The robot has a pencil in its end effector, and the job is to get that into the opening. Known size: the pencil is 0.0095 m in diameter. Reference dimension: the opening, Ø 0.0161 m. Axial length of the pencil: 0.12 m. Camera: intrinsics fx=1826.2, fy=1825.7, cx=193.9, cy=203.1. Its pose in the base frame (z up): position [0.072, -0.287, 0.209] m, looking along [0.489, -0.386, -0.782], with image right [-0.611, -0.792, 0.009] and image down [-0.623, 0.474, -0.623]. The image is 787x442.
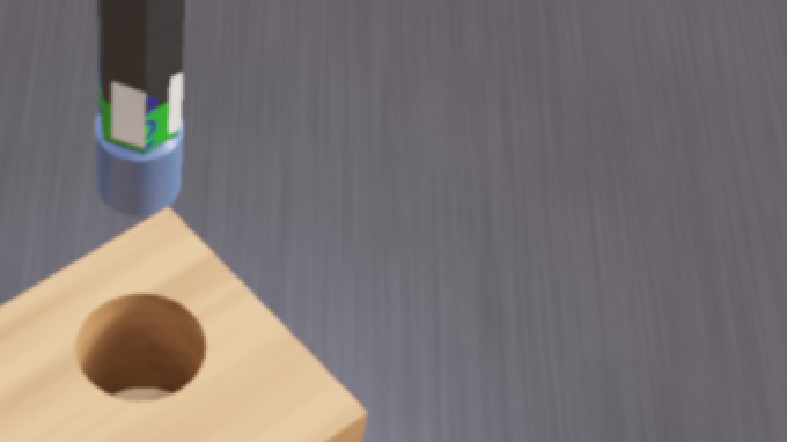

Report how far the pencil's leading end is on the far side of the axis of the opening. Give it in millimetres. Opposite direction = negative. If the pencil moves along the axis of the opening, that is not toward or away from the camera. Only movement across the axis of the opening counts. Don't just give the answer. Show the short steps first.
Bottom at (138, 188), opening at (141, 346)
Gap along the axis ≈ 24.6 mm
Pushed straight in, it lands at (141, 312)
Its miss has a component of 33.7 px farther from the camera
Scale that way ≈ 6.69 px/mm
Offset = 33.7 / 6.69 = 5.0 mm
Final answer: 5.0
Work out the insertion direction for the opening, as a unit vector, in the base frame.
[0.00, 0.00, -1.00]
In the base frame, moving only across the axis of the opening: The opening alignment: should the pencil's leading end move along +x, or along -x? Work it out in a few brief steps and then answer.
Move right ≈ -0.1 mm, along [-0.58, -0.81, 0.00]
Move farther from the camera ≈ -5.0 mm, along [0.81, -0.58, 0.00]
x: -0.1 × -0.58 + -5.0 × 0.81 = -4.0 mm
Final answer: -x
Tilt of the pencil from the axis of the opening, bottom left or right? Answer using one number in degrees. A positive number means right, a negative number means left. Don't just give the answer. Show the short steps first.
Bottom at (138, 188)
30 mm back along its center line: (140, 6)
If it were straight, that would be at (133, 0)
The difference has a component of 7.1 px right
At about 9.94 px/mm, that's 7.1 / 9.94 = 0.7 mm
Its rear end leans asin(0.7 / 30) = 1° that way, so its bottom points left
Final answer: -1
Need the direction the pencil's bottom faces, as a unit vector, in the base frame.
[0.04, 0.00, -1.00]
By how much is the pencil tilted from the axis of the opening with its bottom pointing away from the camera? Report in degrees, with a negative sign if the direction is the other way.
2
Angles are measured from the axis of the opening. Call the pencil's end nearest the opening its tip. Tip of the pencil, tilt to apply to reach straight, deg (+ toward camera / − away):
2°
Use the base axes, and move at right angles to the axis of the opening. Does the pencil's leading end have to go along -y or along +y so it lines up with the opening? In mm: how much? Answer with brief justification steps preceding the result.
Move right ≈ -0.1 mm, along [-0.58, -0.81, 0.00]
Move farther from the camera ≈ -5.0 mm, along [0.81, -0.58, 0.00]
y: -0.1 × -0.81 + -5.0 × -0.58 = 3.0 mm
Final answer: +y, 3.0 mm
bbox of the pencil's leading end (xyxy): [104, 162, 171, 214]
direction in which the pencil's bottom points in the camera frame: [-0.03, 0.60, 0.80]
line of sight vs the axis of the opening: 34 degrees
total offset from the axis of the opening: 5.0 mm
